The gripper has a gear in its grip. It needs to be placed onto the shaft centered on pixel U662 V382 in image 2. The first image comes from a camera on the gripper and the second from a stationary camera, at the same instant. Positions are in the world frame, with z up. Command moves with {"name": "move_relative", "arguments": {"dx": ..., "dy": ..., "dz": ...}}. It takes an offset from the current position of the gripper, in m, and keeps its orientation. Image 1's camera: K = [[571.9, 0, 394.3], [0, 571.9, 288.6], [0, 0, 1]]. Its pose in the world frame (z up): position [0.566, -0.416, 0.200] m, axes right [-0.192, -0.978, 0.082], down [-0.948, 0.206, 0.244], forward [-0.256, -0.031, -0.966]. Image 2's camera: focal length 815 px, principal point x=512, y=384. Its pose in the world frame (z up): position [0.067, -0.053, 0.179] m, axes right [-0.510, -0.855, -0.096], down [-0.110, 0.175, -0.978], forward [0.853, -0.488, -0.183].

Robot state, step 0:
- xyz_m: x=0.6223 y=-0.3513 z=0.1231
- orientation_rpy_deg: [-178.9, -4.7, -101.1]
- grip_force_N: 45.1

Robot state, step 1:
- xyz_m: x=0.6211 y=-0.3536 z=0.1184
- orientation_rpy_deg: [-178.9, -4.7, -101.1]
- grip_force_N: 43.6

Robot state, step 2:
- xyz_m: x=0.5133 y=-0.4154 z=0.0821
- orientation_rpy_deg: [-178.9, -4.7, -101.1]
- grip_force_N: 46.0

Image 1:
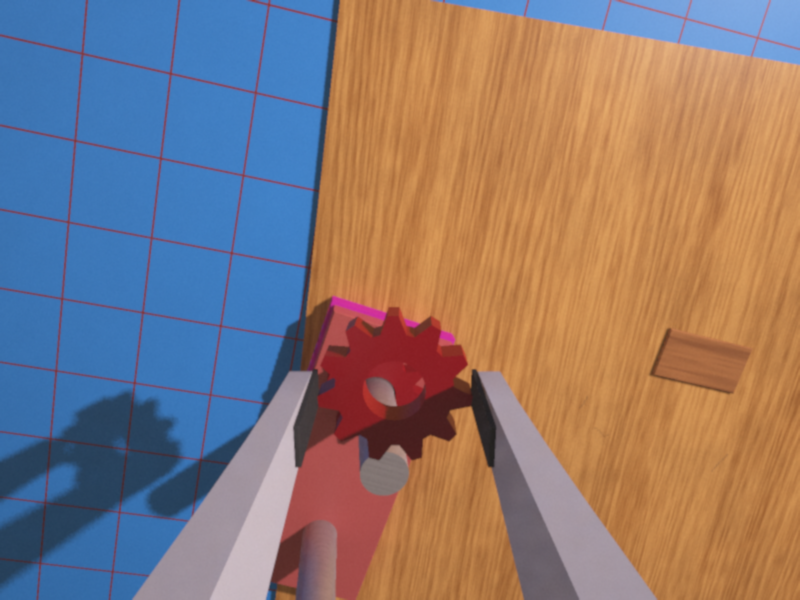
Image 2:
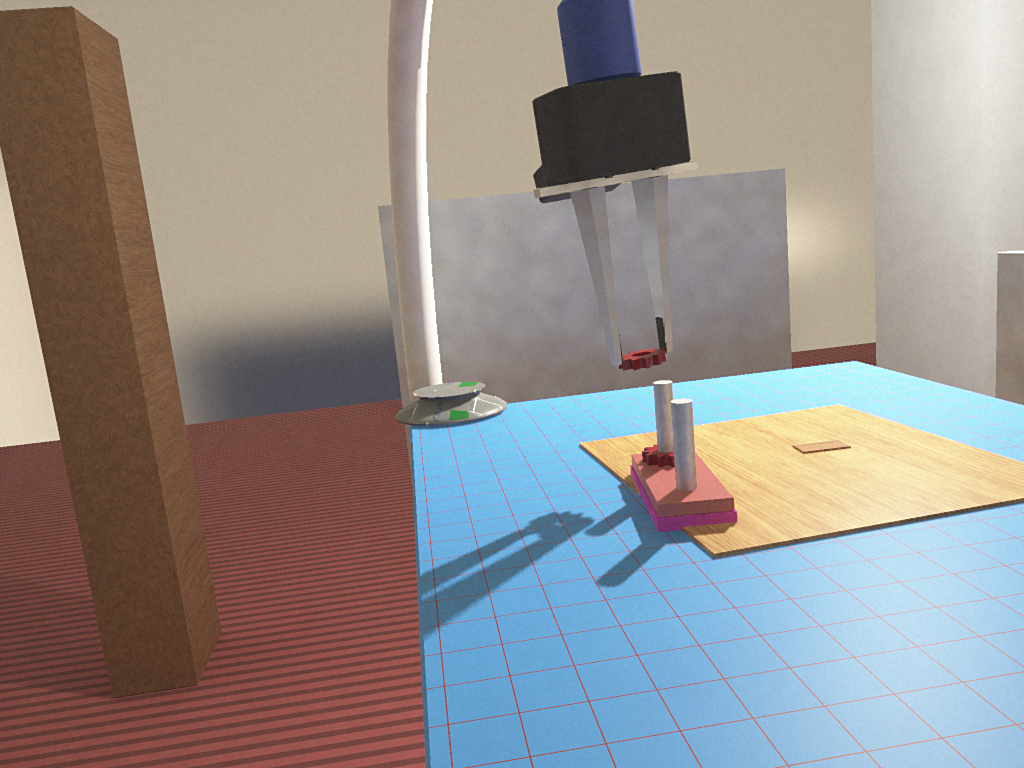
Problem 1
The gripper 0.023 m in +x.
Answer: {"name": "move_relative", "arguments": {"dx": 0.0230, "dy": 0.0000, "dz": 0.0000}}
